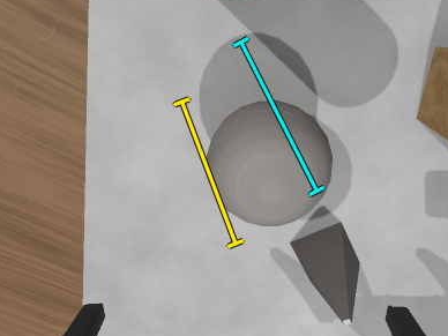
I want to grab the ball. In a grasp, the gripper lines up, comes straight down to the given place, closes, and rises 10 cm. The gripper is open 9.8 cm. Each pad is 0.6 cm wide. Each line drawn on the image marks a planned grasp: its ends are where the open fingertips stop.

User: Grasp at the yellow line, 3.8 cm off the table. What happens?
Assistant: A finger catches its edge, and pushes it aside.
